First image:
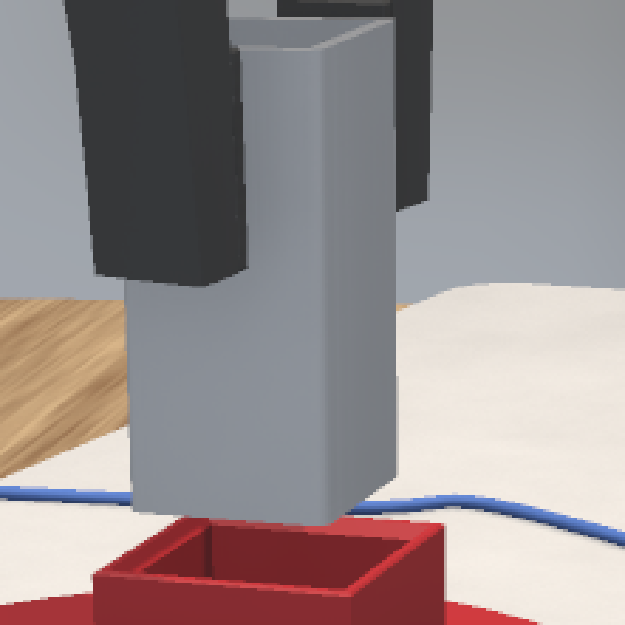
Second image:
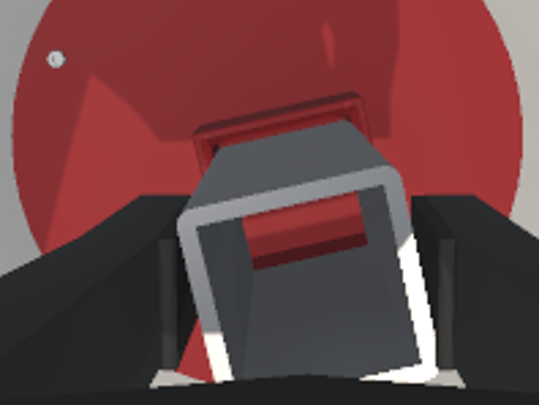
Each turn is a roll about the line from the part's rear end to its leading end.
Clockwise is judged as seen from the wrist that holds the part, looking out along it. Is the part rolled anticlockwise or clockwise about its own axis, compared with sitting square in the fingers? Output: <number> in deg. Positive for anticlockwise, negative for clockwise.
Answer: 13
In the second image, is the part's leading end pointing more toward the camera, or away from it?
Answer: away
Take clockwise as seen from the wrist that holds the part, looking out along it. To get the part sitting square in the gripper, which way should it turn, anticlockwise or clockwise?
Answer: clockwise
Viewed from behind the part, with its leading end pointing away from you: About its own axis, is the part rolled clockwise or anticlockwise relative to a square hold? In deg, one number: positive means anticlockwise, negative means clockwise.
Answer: 13
